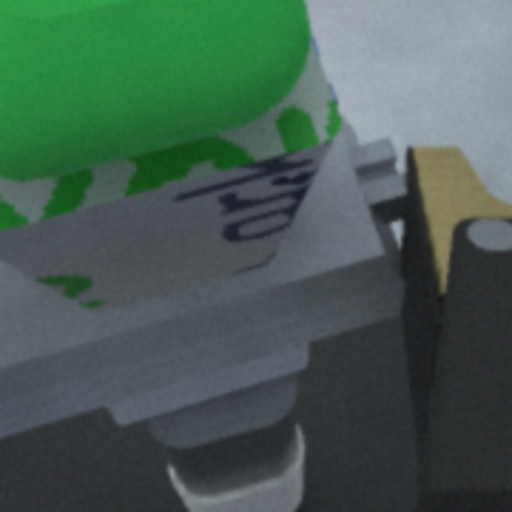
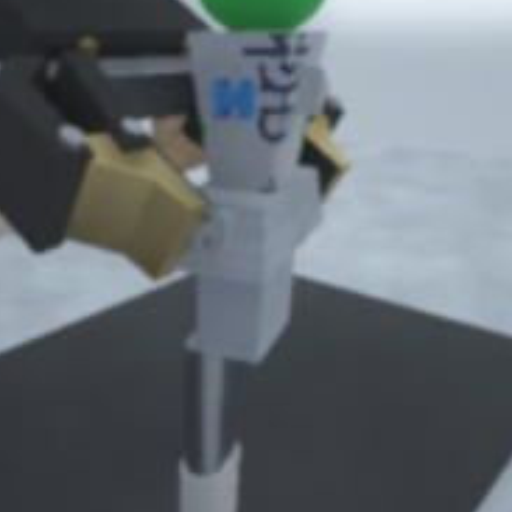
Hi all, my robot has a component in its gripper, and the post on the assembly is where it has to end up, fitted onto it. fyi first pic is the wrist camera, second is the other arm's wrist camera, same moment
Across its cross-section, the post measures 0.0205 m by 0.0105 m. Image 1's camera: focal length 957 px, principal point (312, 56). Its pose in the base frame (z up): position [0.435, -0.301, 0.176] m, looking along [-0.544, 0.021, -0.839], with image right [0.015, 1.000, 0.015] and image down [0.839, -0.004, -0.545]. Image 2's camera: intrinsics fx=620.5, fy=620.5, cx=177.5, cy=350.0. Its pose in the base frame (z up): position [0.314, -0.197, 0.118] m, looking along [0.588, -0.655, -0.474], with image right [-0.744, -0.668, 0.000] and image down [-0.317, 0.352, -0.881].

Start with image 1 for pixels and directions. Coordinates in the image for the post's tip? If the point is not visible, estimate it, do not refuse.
(221, 396)
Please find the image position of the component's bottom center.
(200, 338)
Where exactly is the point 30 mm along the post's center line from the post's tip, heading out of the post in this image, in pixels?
(203, 326)
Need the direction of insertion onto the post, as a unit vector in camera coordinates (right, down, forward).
[-0.02, 0.54, 0.84]
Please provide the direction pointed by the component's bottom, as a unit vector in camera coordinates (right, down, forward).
[-0.02, 0.54, 0.84]
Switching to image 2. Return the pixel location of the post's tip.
(214, 334)
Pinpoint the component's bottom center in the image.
(244, 335)
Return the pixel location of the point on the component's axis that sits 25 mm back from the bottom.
(249, 241)
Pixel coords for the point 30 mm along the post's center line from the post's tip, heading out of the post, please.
(217, 222)
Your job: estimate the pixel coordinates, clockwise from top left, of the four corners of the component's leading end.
(232, 310), (289, 321), (257, 364), (194, 350)
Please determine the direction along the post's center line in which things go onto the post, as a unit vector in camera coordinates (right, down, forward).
[0.00, 0.88, 0.47]
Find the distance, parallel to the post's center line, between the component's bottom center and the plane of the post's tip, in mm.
1 mm
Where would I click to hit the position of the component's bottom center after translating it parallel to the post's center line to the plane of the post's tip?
(243, 339)
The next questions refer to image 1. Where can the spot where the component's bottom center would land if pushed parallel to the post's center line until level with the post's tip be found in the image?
(201, 341)
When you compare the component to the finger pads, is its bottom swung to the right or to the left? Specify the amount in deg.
1 degree left
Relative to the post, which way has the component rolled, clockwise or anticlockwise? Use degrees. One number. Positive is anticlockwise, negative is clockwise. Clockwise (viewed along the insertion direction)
2
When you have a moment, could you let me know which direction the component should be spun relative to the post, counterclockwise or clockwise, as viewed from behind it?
Clockwise
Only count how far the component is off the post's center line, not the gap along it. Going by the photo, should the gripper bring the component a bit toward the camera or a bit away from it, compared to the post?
A bit toward the camera, 8 mm.
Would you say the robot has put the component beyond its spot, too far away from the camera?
Yes
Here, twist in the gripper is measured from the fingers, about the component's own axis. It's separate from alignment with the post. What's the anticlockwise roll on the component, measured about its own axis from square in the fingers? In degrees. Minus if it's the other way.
17
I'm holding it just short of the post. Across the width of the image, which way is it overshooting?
To the left.
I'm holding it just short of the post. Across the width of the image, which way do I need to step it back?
To the right.
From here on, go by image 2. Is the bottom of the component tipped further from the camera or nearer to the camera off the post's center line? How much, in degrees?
0 degrees
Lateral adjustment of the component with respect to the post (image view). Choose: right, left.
Left
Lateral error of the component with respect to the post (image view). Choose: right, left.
Right
